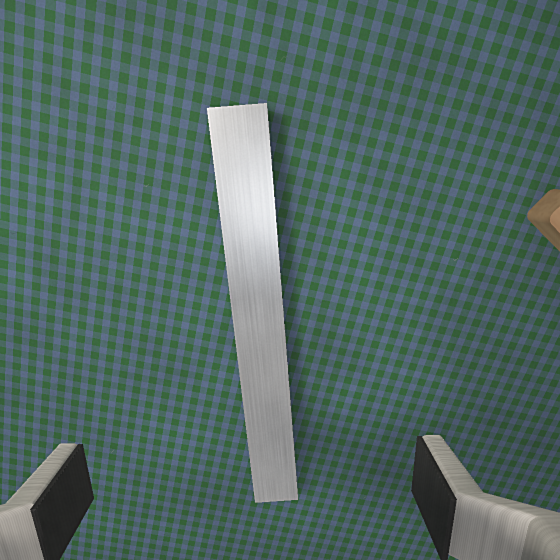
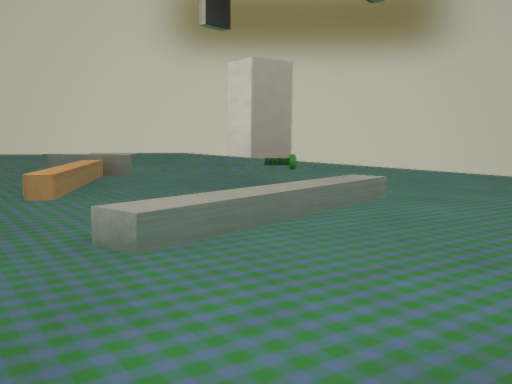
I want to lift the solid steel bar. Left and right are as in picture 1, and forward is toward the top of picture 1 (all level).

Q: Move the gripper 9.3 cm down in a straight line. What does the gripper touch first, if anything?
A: Nothing
